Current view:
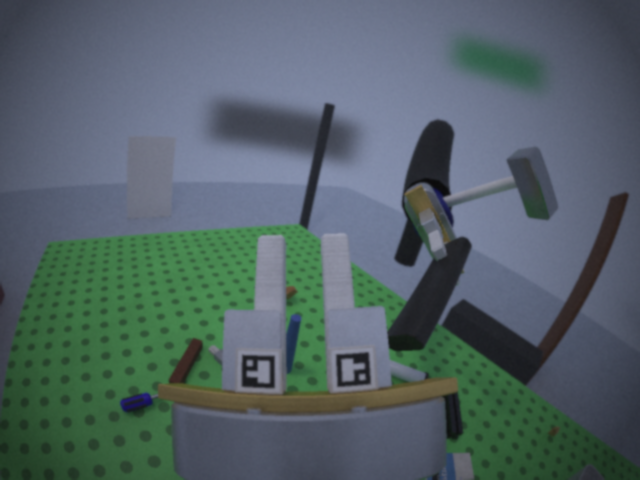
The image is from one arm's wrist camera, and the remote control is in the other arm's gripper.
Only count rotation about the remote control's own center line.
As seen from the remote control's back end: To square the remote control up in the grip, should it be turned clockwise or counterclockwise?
counterclockwise

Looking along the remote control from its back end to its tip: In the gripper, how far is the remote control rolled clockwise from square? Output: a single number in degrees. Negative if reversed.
13

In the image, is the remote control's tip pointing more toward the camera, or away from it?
toward

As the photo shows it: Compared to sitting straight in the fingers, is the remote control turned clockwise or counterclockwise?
counterclockwise

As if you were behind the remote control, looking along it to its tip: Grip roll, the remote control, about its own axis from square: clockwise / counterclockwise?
clockwise
